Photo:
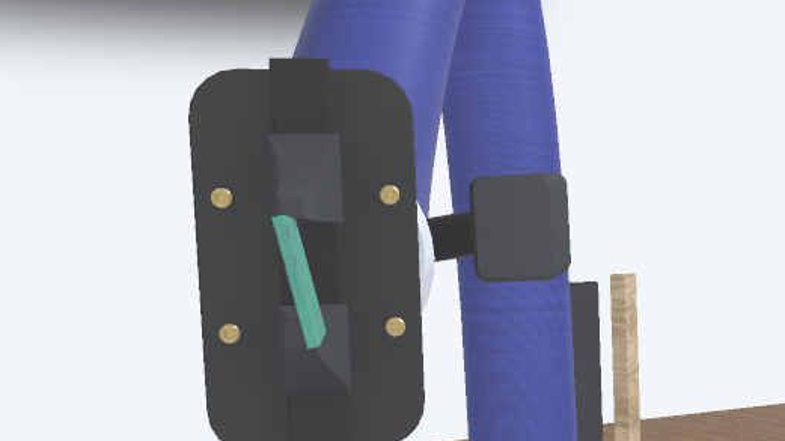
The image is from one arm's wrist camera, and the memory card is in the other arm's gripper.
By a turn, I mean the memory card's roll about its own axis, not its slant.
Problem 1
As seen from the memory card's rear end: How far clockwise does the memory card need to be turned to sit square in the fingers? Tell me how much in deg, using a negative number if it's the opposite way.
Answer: -12
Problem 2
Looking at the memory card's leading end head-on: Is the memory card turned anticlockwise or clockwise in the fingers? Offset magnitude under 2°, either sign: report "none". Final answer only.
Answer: Anticlockwise
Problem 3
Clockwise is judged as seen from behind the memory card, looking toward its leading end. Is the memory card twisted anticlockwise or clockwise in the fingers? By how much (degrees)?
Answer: Clockwise, 12°
